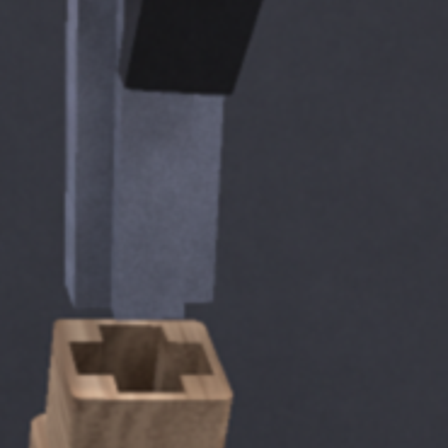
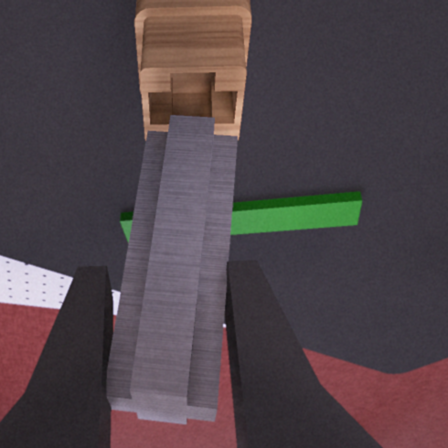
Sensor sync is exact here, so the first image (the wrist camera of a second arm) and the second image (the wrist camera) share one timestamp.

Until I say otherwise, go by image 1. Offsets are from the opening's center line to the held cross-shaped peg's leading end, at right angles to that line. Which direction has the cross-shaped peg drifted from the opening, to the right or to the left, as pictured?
It has drifted to the left.
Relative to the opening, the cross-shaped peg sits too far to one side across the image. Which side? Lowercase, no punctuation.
left
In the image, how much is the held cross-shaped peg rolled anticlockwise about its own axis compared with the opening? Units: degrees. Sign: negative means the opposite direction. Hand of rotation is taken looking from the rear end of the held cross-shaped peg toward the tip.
0
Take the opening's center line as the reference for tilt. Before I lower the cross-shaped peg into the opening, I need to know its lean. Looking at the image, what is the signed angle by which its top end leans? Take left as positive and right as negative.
5°
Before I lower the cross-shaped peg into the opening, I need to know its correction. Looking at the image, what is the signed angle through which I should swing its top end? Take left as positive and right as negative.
-5°
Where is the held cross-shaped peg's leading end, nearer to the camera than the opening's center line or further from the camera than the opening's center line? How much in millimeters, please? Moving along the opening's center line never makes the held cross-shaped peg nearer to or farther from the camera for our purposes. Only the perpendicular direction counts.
0.3 mm nearer
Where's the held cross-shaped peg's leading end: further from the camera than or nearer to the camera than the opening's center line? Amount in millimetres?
0.3 mm nearer
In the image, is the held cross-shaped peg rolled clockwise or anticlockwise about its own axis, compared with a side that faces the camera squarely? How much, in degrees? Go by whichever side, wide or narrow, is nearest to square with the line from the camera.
10° anticlockwise
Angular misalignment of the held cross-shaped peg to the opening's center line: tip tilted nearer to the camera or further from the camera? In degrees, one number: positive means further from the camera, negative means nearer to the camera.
-5
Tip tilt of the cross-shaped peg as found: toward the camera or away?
As found, the tip is tilted 5° toward the camera.
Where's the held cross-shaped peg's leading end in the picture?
(138, 292)
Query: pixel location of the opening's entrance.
(140, 358)
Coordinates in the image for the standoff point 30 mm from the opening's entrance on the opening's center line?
(166, 158)
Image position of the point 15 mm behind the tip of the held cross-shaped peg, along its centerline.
(141, 187)
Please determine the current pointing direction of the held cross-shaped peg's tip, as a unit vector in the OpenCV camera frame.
[0.01, 0.88, 0.48]
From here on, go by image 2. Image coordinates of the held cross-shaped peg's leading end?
(192, 147)
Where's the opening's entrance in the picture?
(192, 108)
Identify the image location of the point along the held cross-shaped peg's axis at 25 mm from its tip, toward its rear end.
(180, 247)
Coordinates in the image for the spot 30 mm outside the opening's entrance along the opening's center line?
(192, 216)
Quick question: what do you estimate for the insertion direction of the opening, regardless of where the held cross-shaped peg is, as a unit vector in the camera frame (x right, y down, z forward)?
[0.04, -0.86, 0.51]
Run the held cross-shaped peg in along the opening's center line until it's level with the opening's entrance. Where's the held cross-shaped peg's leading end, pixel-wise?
(192, 113)
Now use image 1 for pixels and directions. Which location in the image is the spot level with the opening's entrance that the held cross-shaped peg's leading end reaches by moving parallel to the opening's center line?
(130, 357)
